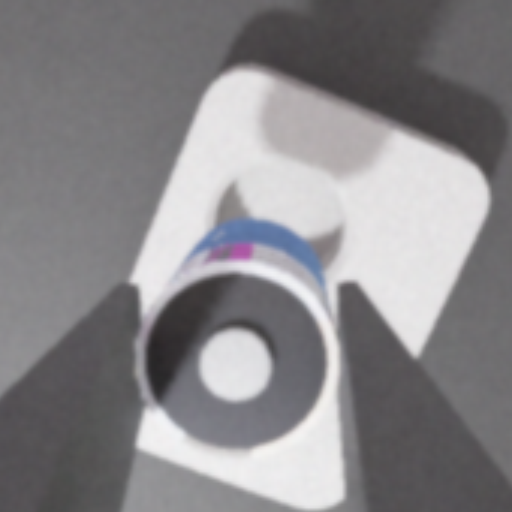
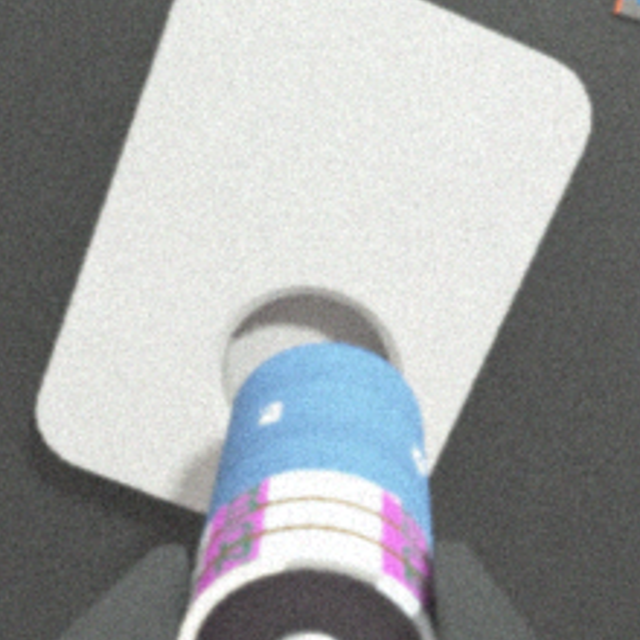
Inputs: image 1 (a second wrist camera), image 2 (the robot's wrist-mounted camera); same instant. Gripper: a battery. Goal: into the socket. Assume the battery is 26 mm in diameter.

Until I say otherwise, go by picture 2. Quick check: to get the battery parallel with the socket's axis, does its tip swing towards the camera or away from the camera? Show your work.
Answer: If it were straight, the battery would be seen about 20° from end-on
It's seen about 28° from end-on
Its tail end leans 28 - 20 = 8° away from the camera, so its tip points towards the camera
Answer: away
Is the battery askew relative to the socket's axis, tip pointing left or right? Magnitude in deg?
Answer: 1° left
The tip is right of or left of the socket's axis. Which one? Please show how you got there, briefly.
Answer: Tip at [326, 430], socket at [305, 381]
Gap along the axis ≈ 31.3 mm
Pushed straight in, it lands at [334, 361]
Its miss has a component of 25.4 px right
Scale that way ≈ 6.37 px/mm
Offset = 25.4 / 6.37 = 4.0 mm
Answer: right
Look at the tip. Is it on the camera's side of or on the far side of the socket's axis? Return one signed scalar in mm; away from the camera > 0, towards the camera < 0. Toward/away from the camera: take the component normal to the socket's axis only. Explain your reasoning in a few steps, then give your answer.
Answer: Picture 2: tip at [326, 430], socket at [305, 381]
Picture 1: tip at [252, 290], socket at [280, 228]
Let g be the gap along the axis, d the offset away from picture 2's camera, and s the offset to the right in picture 2
s ≈ 4.0 mm
In picture 2 it looks 5.9 mm out along the axis: 0.31 g + 0.95 d - 0.03 s = 5.9
In picture 1 it looks 11.2 mm out along the axis: 0.25 g - 0.96 d - 0.1 s = 11.2
Solving: g = 31.4 mm, d = -3.9 mm
Answer: -3.9
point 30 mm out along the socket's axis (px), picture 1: [278, 270]
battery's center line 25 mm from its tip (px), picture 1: [245, 321]
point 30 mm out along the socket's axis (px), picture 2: [293, 450]
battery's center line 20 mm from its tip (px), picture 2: [320, 508]
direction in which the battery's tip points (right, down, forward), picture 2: [0.00, -0.48, 0.88]
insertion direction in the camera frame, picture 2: [0.00, -0.36, 0.93]
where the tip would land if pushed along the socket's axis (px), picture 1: [258, 243]
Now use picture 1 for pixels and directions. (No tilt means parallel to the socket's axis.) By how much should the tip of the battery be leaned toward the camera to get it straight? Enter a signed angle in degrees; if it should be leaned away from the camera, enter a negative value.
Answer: 8°
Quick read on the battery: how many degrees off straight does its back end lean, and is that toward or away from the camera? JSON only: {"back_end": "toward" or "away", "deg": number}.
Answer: {"back_end": "toward", "deg": 8}
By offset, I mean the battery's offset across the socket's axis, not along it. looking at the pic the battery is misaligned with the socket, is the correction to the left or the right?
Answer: to the right
